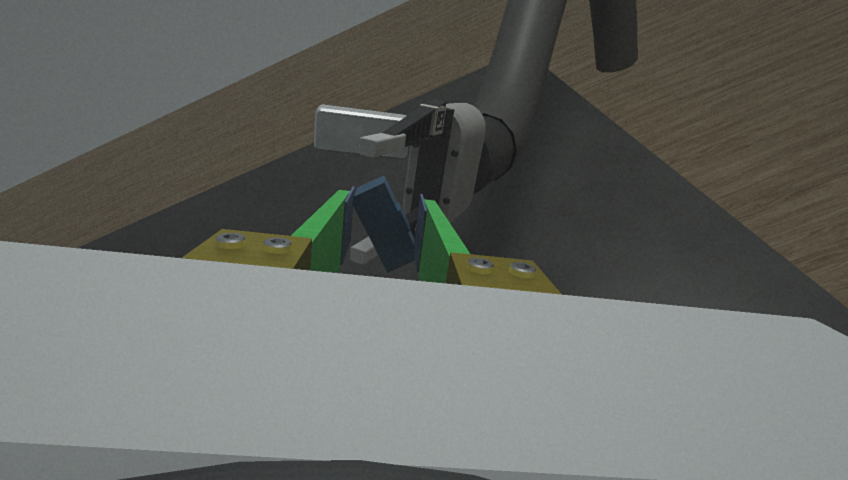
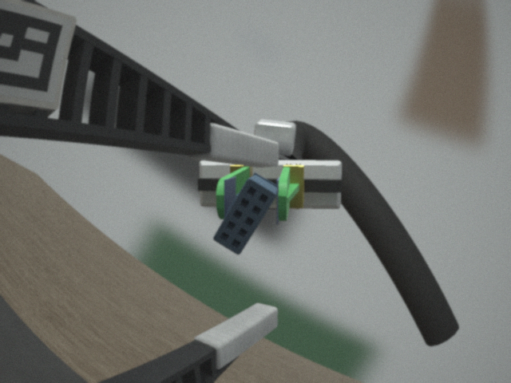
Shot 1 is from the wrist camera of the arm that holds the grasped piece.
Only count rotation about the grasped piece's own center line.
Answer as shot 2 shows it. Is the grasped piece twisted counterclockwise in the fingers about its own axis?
No
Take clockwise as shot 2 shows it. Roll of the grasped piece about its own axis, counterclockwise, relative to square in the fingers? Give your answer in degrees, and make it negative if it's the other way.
-31
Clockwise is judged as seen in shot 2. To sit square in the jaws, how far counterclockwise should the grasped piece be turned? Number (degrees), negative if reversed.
31
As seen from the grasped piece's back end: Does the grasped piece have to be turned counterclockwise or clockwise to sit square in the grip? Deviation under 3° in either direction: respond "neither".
Clockwise
